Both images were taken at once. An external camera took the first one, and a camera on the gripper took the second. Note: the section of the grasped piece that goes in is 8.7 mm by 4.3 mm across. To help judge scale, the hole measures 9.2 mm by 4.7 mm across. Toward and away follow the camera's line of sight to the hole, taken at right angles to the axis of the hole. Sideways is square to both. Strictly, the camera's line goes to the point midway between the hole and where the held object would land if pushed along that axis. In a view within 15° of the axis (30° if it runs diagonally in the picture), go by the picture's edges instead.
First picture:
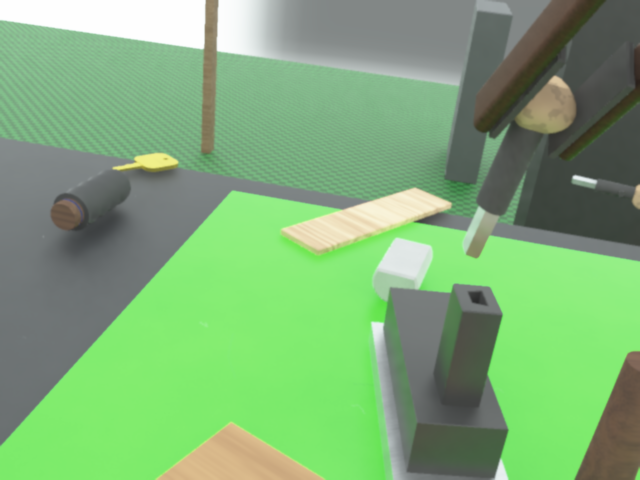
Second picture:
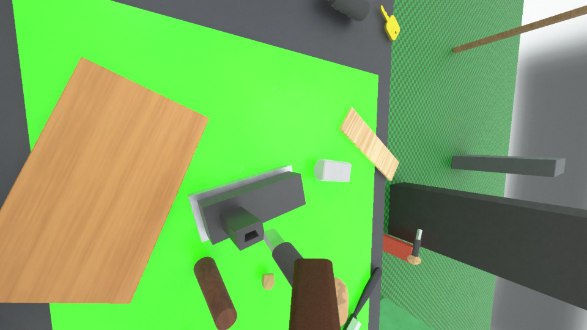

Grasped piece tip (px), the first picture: (469, 251)
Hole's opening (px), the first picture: (477, 297)
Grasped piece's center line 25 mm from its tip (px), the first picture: (500, 184)
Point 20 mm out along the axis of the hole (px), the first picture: (490, 241)
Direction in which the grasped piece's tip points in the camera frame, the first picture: [-0.27, 0.82, 0.51]
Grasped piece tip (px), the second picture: (269, 232)
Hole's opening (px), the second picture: (251, 235)
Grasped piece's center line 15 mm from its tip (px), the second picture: (280, 247)
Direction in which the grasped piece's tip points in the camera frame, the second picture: [-0.48, -0.27, 0.84]
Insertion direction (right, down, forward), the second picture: [-0.54, -0.09, 0.84]
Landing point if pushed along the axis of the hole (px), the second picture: (259, 225)
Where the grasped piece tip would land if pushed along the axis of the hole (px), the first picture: (461, 285)
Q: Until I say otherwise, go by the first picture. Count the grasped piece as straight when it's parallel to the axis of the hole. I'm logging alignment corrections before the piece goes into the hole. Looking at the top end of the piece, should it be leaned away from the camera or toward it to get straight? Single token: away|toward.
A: away
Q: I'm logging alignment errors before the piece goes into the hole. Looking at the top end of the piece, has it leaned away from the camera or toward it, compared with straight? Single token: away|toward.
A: toward
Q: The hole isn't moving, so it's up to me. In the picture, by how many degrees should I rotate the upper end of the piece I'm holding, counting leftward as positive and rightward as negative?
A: 11°
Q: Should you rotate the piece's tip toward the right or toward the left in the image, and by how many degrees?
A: Toward the right, 11°
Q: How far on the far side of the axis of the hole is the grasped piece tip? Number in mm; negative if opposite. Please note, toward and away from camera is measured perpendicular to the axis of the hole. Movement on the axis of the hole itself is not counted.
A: +5.3
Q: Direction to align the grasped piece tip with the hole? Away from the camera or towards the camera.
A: Towards
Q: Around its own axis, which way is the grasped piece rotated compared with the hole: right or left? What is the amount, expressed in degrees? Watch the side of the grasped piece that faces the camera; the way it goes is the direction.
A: 0°
